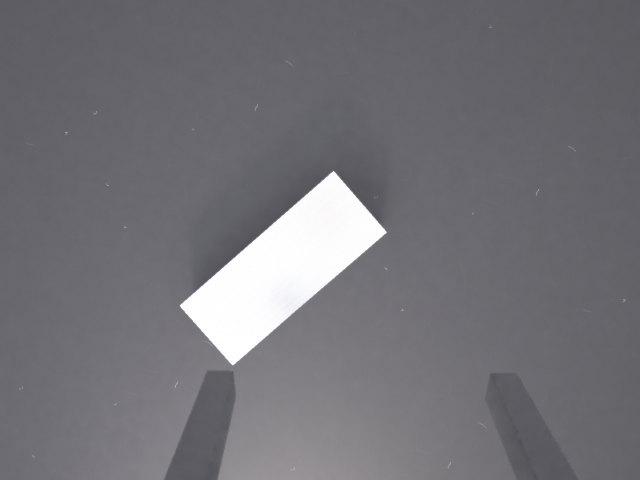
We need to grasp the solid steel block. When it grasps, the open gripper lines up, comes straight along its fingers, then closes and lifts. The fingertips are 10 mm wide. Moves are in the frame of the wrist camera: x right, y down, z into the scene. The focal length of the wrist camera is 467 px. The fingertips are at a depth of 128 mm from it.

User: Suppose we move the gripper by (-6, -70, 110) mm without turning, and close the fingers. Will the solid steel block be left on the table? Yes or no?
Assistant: Yes

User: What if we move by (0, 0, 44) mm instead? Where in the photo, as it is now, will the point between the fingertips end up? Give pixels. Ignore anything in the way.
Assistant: (350, 348)

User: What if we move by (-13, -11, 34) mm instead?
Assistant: (313, 322)

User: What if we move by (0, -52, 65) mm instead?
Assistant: (347, 210)

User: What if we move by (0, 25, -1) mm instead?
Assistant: (361, 478)
